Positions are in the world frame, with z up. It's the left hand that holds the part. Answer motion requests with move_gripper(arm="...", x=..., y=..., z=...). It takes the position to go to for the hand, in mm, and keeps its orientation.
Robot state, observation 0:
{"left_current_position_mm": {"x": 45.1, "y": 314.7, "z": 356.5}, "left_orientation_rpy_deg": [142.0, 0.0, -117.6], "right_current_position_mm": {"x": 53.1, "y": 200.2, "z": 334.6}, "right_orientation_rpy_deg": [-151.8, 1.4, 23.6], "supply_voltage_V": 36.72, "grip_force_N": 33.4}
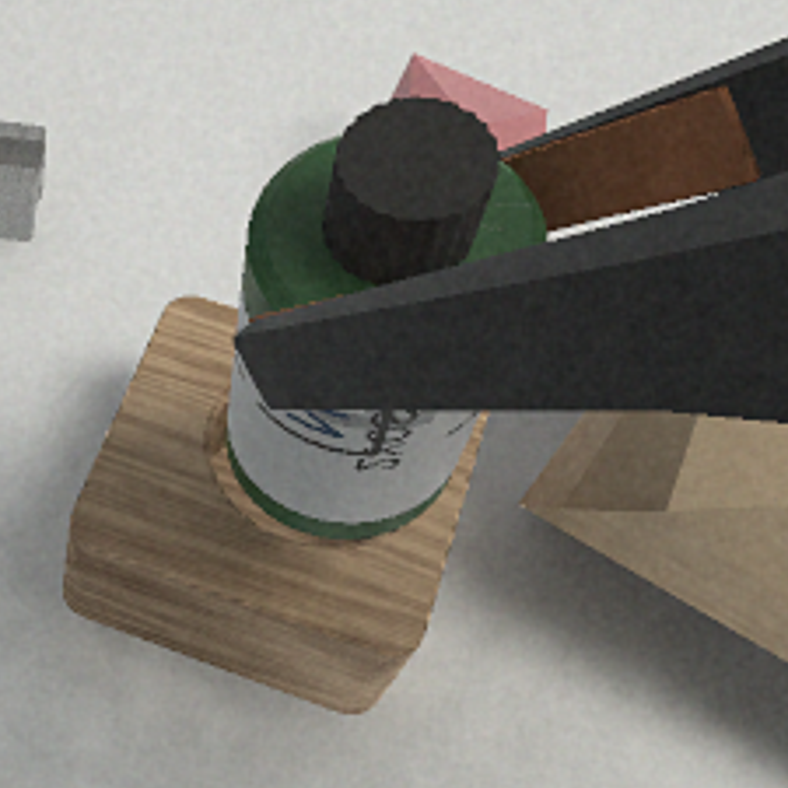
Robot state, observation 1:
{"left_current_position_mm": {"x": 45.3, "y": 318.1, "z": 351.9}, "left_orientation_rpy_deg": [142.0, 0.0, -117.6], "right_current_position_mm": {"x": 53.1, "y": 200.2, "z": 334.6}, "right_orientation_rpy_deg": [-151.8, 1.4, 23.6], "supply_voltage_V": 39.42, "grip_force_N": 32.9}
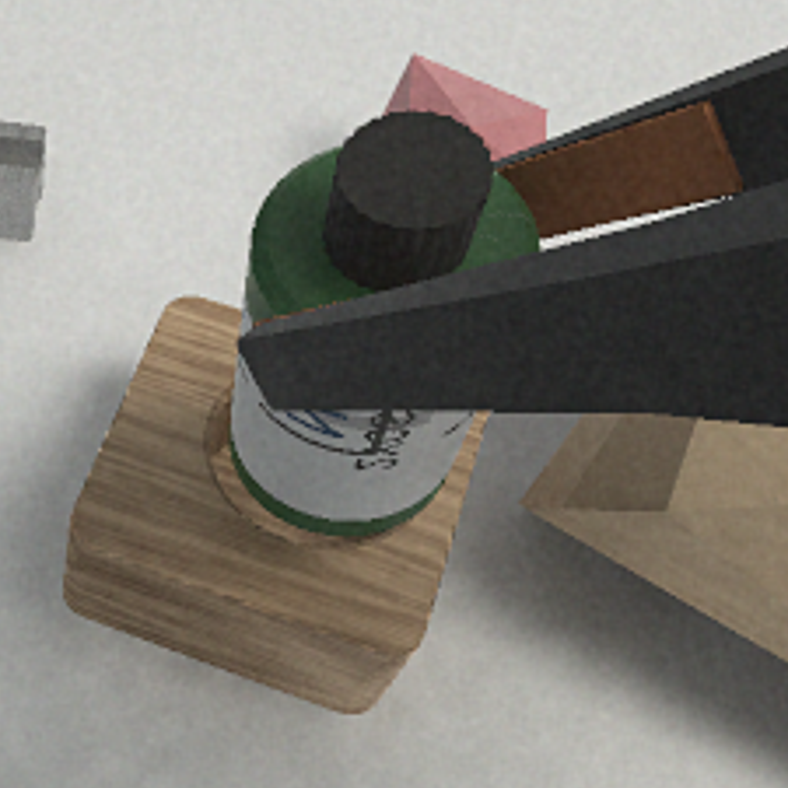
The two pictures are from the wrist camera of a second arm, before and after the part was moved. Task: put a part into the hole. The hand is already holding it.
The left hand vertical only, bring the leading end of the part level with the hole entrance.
move_gripper(arm="left", x=45.3, y=318.1, z=337.8)
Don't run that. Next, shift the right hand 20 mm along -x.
move_gripper(arm="right", x=33.1, y=200.2, z=334.6)
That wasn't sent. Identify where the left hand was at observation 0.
{"x": 45.1, "y": 314.7, "z": 356.5}
